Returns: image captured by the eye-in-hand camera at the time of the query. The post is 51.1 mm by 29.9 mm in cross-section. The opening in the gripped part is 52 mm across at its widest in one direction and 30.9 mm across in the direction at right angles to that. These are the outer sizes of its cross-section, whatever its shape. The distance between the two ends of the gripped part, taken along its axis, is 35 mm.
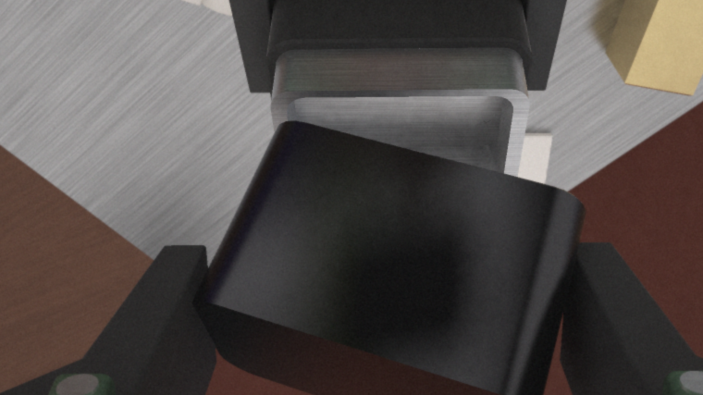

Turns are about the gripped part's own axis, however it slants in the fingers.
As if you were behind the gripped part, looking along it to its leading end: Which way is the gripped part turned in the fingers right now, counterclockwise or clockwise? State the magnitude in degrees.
2 degrees counterclockwise
